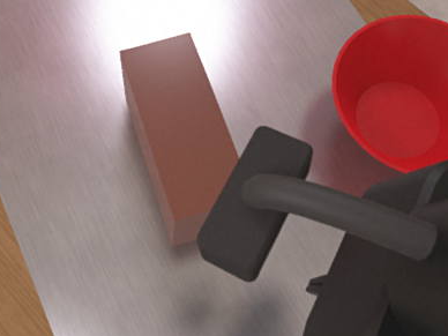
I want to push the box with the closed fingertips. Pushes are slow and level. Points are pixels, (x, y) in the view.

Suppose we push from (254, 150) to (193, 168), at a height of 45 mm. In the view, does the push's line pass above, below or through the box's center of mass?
Below it

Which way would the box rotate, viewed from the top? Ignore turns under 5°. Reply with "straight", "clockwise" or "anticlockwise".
clockwise
